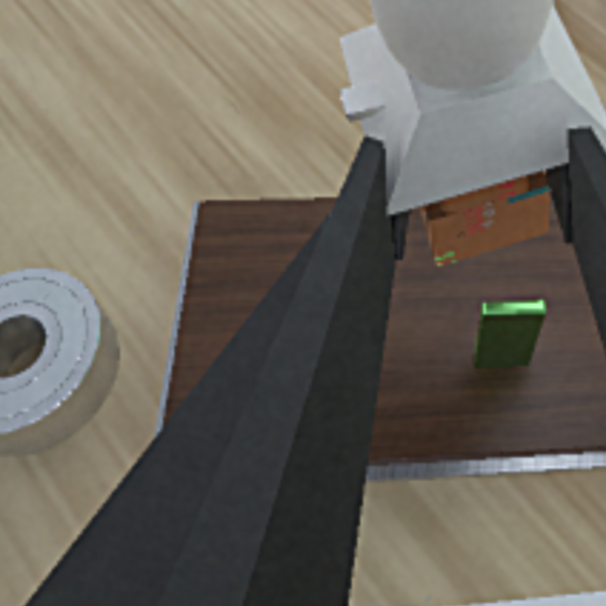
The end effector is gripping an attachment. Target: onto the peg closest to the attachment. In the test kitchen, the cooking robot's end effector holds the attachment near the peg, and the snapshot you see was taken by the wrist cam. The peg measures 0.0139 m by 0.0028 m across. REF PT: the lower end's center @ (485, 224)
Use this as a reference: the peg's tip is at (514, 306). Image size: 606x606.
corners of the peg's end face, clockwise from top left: (486, 304), (542, 302), (543, 308), (486, 310)
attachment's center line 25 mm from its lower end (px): (478, 153)
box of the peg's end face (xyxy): [486, 302, 543, 310]
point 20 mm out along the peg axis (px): (523, 268)
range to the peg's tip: 20.6 cm
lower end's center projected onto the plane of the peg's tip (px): (476, 283)
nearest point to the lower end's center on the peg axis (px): (528, 249)

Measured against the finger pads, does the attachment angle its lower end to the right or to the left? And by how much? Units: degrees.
1° right

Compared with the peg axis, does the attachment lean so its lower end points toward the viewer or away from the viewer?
toward

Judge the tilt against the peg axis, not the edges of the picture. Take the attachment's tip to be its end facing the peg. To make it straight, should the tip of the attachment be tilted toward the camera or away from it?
The tip should be tilted 2° away from the camera.

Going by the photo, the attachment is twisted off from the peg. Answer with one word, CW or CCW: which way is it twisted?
CCW

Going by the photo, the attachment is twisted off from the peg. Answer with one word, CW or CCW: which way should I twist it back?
CW

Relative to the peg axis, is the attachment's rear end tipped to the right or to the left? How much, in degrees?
7° left

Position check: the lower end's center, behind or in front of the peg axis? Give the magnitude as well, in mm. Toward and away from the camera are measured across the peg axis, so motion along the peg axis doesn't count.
3.3 mm behind

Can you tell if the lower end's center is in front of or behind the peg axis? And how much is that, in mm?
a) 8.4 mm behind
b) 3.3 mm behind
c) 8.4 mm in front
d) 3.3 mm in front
b

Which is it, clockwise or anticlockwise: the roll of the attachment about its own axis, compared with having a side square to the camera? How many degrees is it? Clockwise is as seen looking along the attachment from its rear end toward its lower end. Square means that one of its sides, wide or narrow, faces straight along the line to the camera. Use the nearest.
12° anticlockwise

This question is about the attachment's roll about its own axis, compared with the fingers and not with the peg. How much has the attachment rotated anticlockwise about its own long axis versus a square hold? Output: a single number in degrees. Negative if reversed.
+13
